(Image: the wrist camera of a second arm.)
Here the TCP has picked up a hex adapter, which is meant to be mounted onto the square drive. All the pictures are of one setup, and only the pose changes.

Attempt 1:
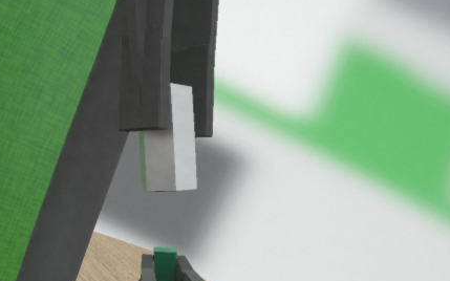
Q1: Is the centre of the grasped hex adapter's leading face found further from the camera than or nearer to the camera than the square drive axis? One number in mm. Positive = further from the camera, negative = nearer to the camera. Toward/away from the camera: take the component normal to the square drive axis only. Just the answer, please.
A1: -8.8

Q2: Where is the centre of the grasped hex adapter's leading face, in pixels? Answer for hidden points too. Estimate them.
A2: (168, 190)

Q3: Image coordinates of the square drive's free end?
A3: (165, 249)

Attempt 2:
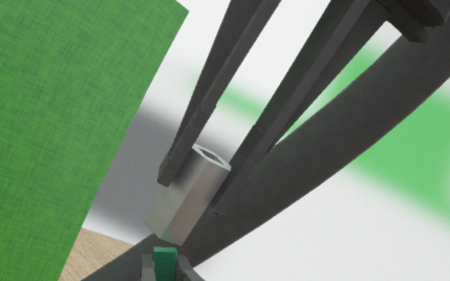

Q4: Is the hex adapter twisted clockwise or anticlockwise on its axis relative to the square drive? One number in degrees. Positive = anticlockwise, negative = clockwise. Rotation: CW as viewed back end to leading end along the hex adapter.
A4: 19

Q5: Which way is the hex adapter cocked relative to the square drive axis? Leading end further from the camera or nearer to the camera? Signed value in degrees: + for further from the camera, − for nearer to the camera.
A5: 17

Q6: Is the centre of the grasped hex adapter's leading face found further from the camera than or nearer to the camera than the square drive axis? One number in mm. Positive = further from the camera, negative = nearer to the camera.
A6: 12.2

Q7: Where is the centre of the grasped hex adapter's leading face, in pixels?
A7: (164, 230)

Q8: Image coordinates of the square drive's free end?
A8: (165, 249)

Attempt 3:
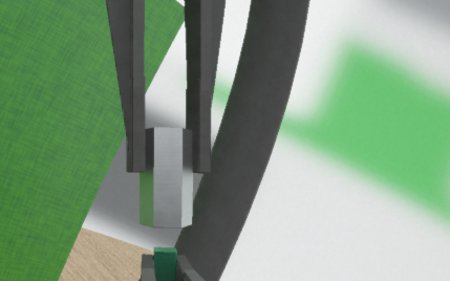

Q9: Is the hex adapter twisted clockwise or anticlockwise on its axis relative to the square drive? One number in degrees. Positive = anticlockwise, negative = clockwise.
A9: 1

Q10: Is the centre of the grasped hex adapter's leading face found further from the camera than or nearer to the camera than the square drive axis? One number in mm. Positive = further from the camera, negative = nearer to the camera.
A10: 2.2

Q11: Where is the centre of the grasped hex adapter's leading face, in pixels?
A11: (165, 224)

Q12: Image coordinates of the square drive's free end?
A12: (165, 249)

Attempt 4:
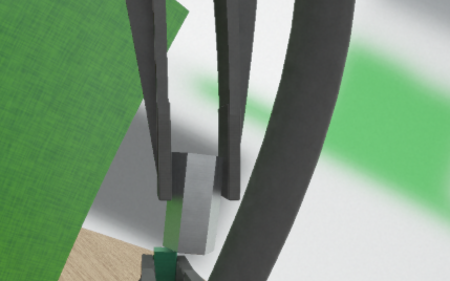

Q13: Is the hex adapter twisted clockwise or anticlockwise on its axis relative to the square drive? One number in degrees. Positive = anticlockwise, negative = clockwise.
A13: 0

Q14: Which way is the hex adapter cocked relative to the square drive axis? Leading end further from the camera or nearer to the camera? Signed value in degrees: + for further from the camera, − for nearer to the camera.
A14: 1

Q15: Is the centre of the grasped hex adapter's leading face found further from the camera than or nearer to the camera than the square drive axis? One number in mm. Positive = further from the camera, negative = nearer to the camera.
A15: 1.5

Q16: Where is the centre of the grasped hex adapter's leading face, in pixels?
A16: (188, 248)

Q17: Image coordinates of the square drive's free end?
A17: (165, 249)

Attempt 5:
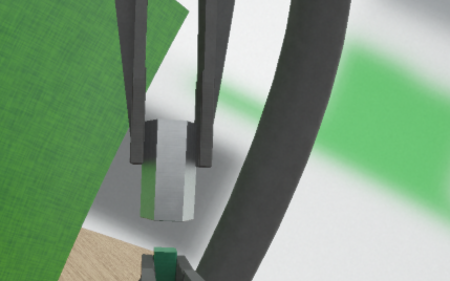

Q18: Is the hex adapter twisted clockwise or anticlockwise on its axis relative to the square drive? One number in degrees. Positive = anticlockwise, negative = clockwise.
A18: 0

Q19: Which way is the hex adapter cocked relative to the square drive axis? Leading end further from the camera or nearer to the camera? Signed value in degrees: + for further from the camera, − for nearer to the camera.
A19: 0

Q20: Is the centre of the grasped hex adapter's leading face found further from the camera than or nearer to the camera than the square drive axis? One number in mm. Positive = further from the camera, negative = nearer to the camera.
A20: 0.0

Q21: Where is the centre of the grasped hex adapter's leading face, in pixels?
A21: (166, 218)

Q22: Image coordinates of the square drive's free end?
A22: (165, 249)

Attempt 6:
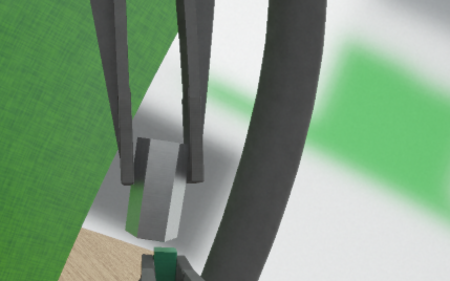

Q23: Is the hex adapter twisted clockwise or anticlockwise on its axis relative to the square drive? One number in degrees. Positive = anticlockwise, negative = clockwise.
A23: -1

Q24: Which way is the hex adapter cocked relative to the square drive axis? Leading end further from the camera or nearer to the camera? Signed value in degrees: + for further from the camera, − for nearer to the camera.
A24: 5

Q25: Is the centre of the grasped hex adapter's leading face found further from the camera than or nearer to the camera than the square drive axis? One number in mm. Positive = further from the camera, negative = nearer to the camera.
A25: 2.1

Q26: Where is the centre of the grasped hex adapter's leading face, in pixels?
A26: (150, 234)

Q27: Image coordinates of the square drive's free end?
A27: (165, 249)

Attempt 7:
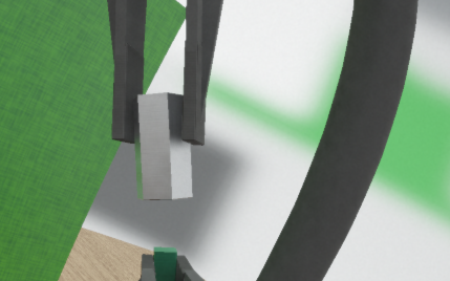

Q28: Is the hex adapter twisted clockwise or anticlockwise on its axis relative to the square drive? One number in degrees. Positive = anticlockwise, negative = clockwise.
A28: -18

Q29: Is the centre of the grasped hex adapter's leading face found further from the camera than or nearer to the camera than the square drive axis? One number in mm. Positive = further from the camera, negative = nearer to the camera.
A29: -7.6

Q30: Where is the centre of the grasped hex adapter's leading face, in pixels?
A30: (164, 198)

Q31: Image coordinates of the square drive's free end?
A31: (165, 249)

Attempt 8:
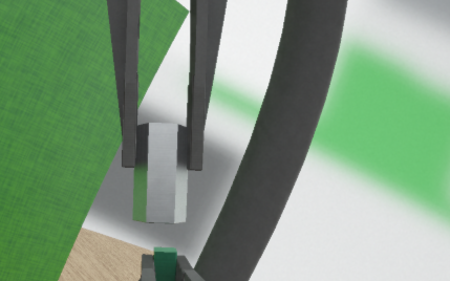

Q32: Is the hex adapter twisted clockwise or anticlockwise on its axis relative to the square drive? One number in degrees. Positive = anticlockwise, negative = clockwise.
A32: 0

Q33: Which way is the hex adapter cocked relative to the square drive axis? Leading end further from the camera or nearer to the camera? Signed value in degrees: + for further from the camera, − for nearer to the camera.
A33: -2

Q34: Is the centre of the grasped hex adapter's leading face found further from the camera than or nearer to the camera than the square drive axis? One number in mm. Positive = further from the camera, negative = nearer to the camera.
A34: 1.1

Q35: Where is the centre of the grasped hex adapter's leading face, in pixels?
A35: (159, 221)

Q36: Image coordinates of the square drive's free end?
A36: (165, 249)
